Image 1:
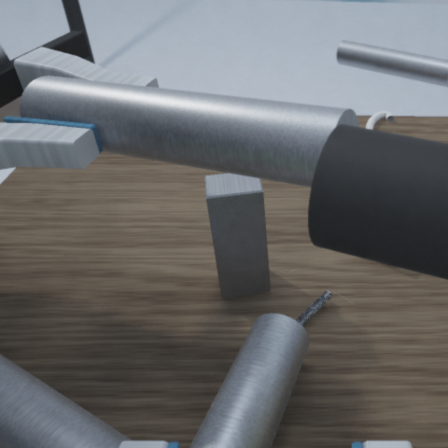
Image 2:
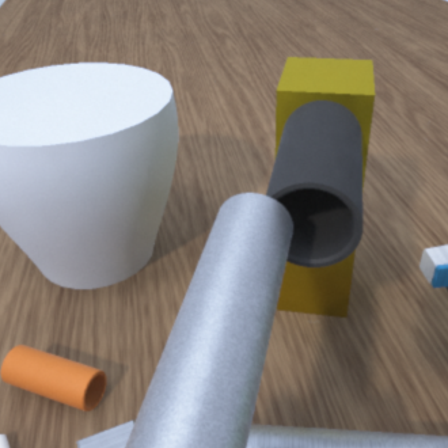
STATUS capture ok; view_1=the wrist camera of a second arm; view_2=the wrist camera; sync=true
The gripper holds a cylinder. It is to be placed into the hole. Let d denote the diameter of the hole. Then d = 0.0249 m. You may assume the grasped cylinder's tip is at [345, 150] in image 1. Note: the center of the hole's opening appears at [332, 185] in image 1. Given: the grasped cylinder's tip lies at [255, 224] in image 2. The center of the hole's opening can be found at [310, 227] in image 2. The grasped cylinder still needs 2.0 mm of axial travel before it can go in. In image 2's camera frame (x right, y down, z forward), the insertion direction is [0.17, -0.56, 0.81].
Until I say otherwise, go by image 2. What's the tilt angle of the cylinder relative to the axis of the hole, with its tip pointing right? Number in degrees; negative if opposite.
1
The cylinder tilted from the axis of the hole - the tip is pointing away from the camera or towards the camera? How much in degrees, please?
towards, 5°
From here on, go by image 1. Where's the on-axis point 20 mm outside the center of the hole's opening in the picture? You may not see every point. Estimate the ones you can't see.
[256, 169]
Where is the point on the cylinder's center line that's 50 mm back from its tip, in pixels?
[189, 128]
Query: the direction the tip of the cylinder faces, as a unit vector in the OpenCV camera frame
[0.93, 0.16, -0.32]
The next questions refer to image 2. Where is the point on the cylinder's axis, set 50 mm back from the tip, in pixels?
[211, 368]
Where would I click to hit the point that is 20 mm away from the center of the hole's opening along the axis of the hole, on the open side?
[304, 271]
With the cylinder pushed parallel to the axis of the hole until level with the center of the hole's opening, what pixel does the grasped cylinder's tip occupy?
[256, 220]
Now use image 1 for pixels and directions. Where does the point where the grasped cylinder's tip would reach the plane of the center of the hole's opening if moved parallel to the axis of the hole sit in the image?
[353, 152]
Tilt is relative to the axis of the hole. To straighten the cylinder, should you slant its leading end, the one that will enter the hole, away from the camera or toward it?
away
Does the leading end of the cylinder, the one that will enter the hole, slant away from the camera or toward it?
toward
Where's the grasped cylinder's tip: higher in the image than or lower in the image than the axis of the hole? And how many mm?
higher, 9.3 mm
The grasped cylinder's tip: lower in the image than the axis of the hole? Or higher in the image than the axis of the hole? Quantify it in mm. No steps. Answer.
higher, 9.3 mm
